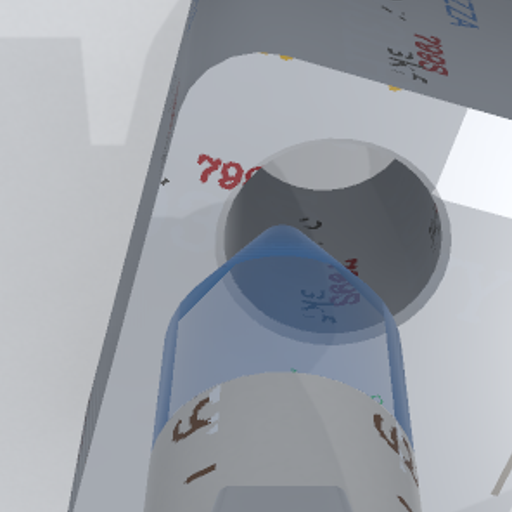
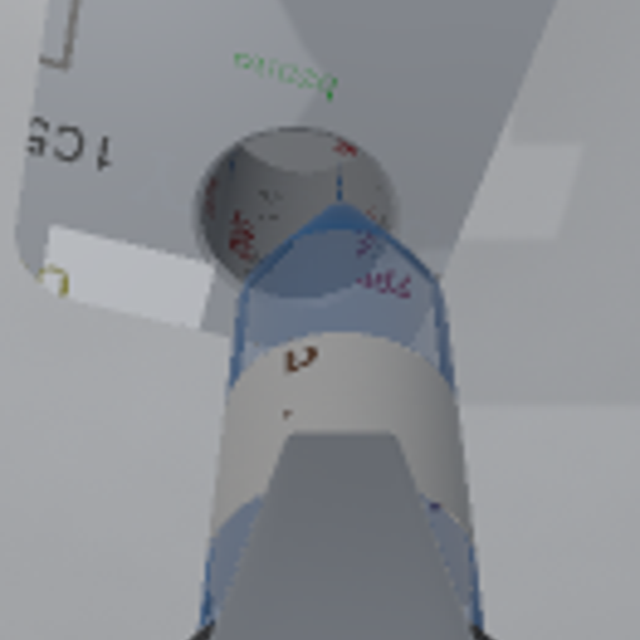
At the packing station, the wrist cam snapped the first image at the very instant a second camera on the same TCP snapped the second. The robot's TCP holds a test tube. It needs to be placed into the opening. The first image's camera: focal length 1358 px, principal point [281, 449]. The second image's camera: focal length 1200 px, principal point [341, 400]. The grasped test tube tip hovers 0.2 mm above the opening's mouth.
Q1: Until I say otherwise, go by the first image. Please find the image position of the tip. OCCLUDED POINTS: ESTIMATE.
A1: [282, 248]

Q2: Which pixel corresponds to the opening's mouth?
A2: [332, 247]

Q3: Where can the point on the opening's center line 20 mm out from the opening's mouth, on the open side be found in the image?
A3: [339, 360]

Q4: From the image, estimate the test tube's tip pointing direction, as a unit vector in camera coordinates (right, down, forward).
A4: [0.00, -0.63, 0.78]

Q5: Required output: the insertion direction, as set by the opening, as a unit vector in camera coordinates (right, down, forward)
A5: [0.00, -0.63, 0.78]

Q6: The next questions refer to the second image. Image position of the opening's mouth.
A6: [296, 223]

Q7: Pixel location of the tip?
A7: [341, 223]

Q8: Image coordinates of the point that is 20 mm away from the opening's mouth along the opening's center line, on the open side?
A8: [291, 322]

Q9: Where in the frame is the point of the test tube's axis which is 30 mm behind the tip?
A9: [341, 382]

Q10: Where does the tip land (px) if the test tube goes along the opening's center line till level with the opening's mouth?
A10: [341, 222]

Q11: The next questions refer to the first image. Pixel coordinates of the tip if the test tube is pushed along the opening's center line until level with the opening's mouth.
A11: [282, 247]

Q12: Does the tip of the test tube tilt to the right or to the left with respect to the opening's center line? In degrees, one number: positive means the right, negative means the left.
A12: 0
